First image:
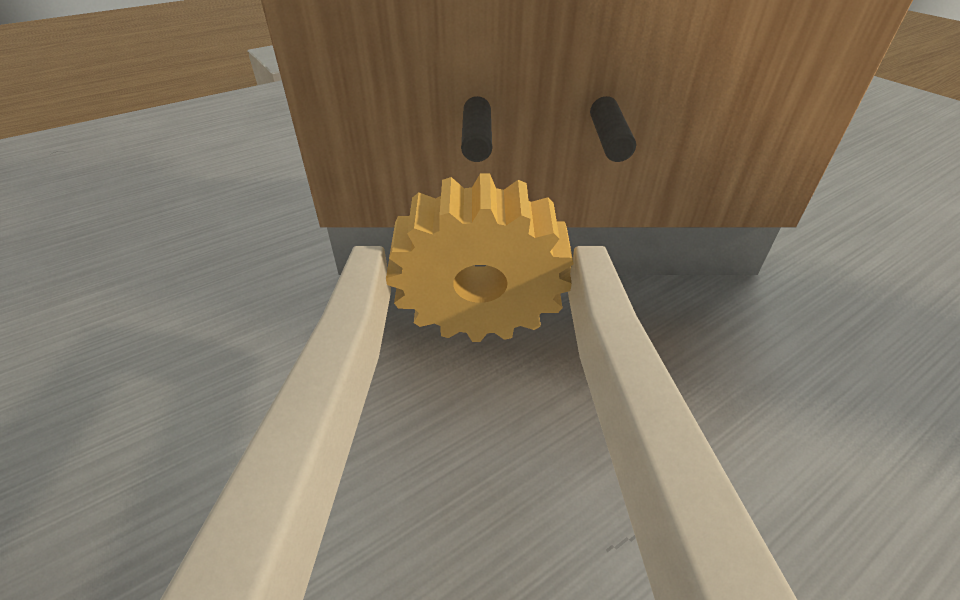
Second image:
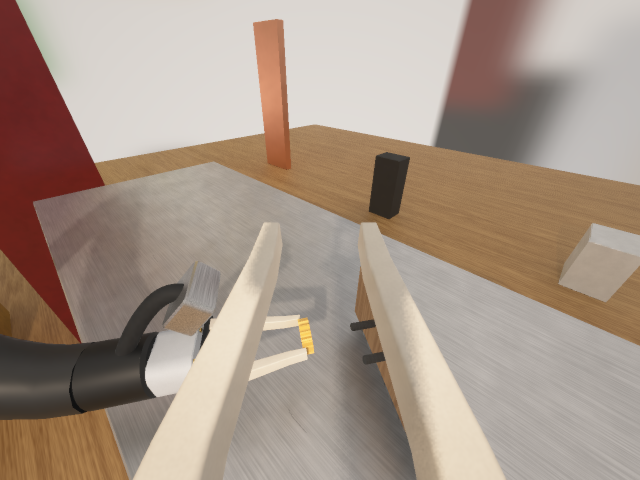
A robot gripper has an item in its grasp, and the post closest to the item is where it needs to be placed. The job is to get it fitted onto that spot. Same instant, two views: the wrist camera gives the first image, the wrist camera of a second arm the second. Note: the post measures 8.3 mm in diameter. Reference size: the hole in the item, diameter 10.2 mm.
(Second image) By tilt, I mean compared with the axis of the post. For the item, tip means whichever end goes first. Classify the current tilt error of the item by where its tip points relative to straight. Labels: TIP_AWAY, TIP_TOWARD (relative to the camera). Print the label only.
TIP_TOWARD

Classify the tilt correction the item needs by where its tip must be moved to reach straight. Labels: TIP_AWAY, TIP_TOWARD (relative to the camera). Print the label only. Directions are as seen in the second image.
TIP_AWAY

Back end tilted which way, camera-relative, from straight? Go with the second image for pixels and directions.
Away from the camera.

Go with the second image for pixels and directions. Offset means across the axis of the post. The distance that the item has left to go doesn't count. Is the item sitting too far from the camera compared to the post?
No

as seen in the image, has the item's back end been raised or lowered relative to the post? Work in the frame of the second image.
it's been lowered.
